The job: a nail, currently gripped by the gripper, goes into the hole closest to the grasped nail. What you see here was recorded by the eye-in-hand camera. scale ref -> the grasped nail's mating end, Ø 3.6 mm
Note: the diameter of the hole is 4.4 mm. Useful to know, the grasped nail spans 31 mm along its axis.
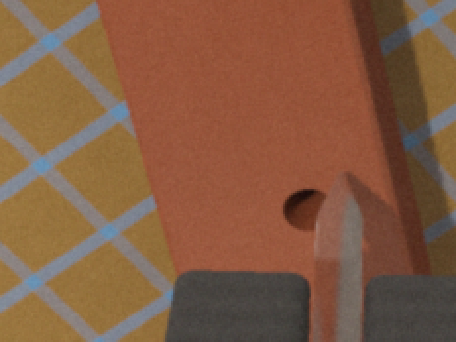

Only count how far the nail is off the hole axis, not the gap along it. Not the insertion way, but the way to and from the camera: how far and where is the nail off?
5 mm too close to the camera
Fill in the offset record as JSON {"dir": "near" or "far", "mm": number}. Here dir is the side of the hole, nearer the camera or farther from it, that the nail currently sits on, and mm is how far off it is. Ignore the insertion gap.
{"dir": "near", "mm": 5}
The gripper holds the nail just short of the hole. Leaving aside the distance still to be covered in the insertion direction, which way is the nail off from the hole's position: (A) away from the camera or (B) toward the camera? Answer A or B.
B
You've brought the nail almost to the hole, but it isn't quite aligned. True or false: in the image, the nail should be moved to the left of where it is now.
True
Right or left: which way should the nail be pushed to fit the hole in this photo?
It should be pushed to the left.
